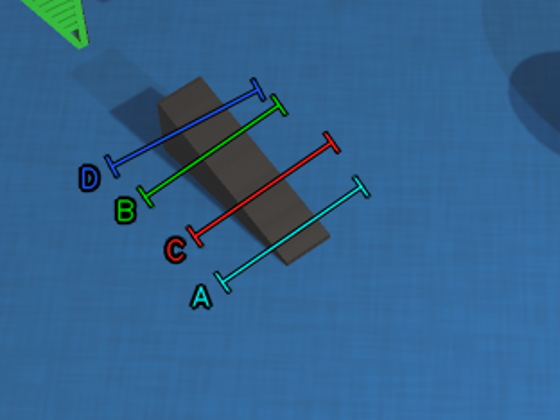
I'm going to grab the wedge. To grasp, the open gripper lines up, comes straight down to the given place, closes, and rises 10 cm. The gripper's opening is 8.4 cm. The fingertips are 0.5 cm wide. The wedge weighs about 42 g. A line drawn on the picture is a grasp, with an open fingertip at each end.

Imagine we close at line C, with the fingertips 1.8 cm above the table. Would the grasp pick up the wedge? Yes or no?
No
